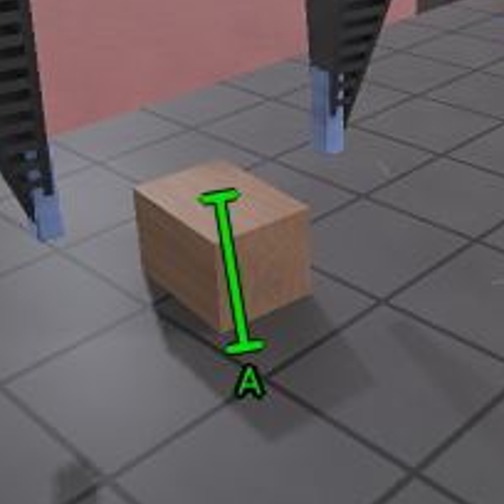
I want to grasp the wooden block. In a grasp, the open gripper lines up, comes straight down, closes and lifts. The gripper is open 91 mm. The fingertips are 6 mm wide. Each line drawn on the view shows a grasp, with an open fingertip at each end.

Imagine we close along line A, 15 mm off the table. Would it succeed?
Yes.
